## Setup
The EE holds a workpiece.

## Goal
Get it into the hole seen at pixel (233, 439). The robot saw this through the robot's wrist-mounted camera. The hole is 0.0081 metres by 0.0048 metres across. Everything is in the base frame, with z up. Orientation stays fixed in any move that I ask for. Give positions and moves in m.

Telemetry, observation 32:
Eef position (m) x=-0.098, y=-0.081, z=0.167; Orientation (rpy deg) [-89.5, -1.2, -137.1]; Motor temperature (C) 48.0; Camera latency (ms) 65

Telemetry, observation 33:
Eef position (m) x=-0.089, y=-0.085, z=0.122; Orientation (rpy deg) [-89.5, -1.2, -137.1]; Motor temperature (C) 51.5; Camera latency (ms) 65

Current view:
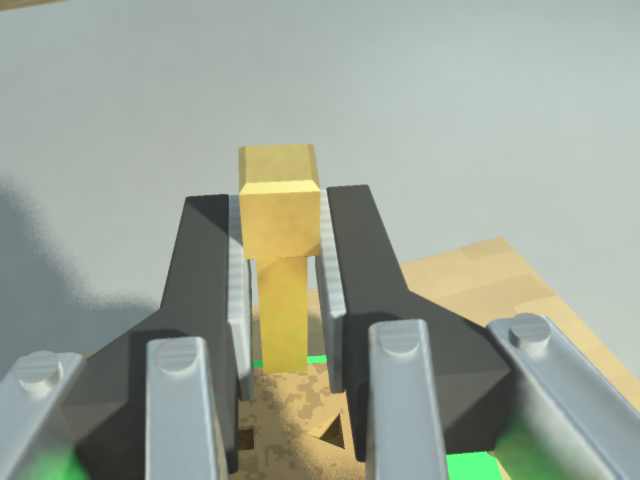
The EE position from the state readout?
x=-0.089, y=-0.085, z=0.122

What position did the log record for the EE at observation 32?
x=-0.098, y=-0.081, z=0.167

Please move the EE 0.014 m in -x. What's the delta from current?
x=-0.014, y=0.000, z=0.000
